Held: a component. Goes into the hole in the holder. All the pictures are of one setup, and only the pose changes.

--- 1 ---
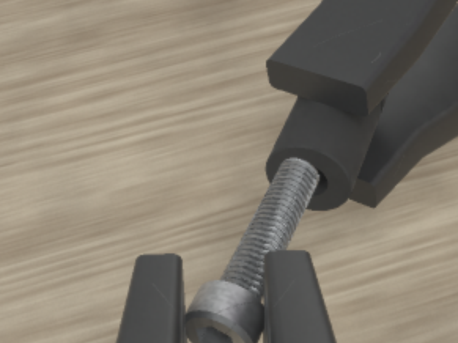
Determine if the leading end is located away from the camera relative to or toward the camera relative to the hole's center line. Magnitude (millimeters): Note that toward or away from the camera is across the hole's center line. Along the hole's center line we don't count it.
5 mm toward
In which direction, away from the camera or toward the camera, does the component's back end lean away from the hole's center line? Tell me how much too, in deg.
1° away
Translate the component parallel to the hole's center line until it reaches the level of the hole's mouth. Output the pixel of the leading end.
(306, 158)

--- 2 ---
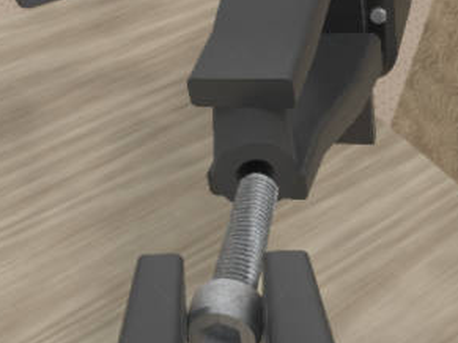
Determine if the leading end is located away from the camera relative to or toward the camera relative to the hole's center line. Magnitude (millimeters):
6 mm toward
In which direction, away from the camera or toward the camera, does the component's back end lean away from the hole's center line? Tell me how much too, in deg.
1° toward
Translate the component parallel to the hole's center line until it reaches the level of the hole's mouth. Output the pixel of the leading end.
(255, 153)

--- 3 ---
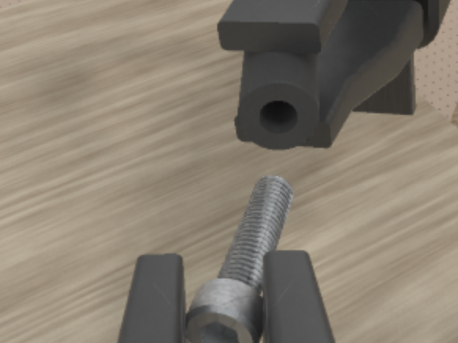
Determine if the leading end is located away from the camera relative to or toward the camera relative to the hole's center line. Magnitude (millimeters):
2 mm away
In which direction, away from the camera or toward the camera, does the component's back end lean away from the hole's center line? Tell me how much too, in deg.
0°
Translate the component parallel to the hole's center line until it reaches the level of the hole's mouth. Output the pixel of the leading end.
(276, 125)

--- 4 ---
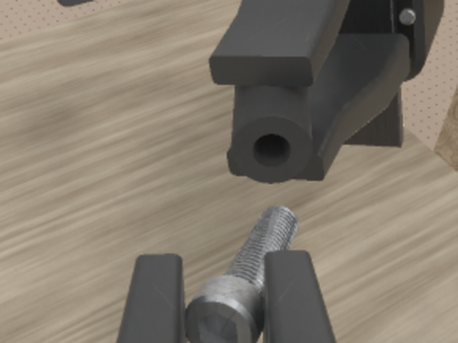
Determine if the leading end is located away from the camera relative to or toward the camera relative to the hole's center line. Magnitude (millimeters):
4 mm away
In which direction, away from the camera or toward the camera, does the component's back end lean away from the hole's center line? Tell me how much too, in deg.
11° toward
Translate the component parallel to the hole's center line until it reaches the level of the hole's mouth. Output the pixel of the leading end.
(279, 166)

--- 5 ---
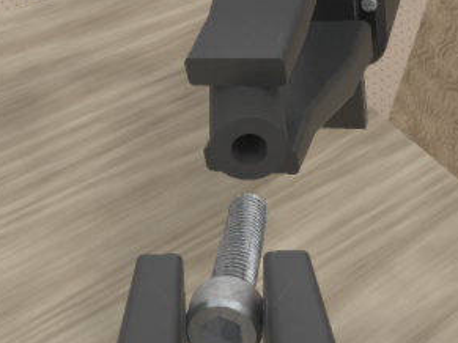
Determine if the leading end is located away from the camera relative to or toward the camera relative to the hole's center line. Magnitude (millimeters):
3 mm toward
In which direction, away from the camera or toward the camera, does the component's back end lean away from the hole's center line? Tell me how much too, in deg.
9° toward
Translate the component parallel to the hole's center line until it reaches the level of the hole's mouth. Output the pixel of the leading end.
(243, 139)

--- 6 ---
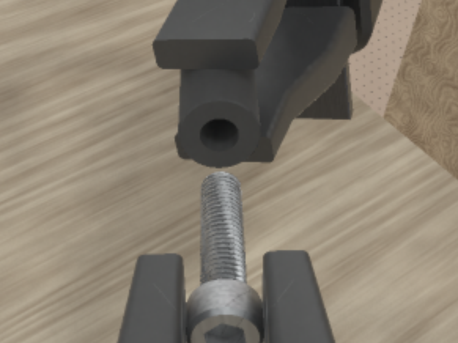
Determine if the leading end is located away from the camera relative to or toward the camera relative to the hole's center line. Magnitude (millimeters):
0 mm
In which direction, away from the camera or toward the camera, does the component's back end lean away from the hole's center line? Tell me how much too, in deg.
0°
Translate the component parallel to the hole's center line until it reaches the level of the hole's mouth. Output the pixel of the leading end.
(219, 135)

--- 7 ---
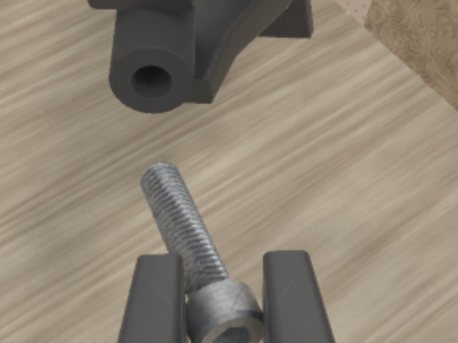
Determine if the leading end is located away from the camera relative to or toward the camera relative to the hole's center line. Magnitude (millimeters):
5 mm away
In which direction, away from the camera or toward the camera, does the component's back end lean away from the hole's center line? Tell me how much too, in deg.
3° toward
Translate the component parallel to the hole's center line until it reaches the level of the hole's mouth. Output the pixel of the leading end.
(162, 100)

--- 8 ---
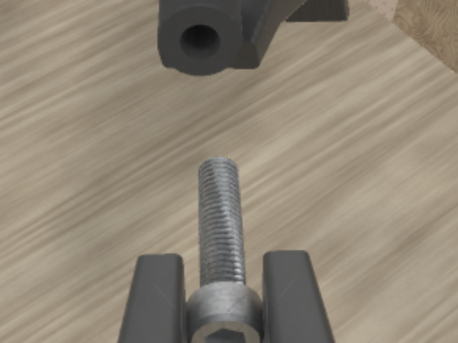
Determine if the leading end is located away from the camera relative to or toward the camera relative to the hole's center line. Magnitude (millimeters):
12 mm away
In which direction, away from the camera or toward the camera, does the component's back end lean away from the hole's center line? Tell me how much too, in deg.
1° away
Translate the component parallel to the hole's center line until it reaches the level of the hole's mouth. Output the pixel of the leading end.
(215, 89)
